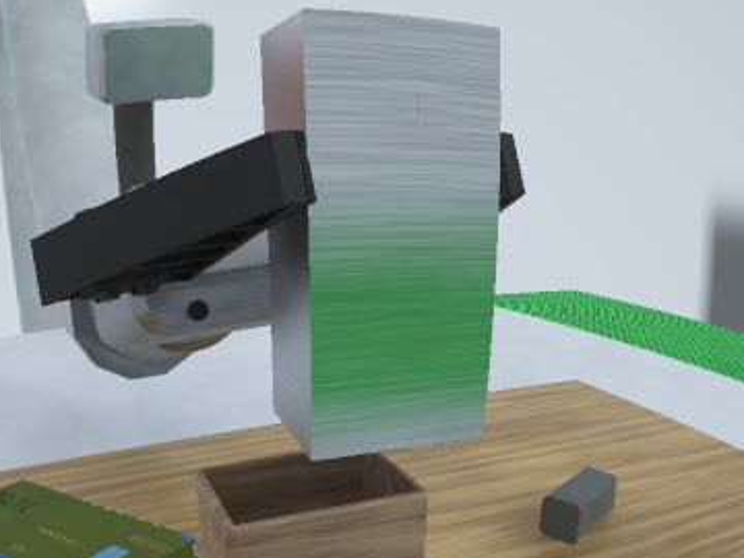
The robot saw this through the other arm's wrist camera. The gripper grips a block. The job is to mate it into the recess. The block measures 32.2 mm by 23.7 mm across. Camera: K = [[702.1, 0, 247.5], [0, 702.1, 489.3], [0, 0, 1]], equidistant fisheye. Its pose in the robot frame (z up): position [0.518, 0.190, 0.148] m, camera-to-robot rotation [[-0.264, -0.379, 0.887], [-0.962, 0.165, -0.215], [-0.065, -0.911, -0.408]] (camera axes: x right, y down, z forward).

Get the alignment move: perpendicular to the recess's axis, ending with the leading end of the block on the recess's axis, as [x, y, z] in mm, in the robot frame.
[-1.6, 14.2, 0.0]

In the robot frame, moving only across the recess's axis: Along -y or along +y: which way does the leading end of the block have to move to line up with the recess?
+y

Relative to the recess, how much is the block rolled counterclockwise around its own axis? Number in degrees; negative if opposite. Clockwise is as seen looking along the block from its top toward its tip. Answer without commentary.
-2.4

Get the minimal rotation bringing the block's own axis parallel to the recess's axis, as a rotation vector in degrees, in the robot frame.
[0, 4, 0]

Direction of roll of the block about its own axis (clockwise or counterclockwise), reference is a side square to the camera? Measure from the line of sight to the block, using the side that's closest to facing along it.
Counterclockwise

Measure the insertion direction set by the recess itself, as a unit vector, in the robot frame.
[0.00, 0.00, -1.00]

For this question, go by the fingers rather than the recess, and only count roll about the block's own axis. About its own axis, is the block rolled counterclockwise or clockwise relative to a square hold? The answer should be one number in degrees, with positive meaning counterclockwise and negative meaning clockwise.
-9.0

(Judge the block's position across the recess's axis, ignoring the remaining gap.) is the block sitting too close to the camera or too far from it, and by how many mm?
too far from the camera, 6.8 mm

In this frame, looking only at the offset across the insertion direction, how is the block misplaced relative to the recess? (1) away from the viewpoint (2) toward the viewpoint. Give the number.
1

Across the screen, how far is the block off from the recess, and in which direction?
12.6 mm to the right

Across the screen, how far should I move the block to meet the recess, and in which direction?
12.6 mm to the left

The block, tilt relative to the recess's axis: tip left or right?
Left

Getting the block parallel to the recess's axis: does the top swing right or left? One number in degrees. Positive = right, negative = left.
-1.8

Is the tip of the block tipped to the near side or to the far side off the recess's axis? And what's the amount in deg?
3.3° to the far side

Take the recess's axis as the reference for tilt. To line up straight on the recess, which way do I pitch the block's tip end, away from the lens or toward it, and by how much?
Toward the lens, 3.3°
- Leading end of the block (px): (374, 424)
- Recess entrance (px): (306, 479)
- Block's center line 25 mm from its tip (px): (378, 290)
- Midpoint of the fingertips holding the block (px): (411, 161)
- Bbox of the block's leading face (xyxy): [273, 394, 482, 462]
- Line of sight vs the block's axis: 67.7°
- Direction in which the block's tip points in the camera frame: [0.04, 0.89, 0.46]
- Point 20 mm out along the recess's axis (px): (302, 371)
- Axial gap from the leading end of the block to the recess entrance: 7.9 mm
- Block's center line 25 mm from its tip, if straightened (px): (373, 288)
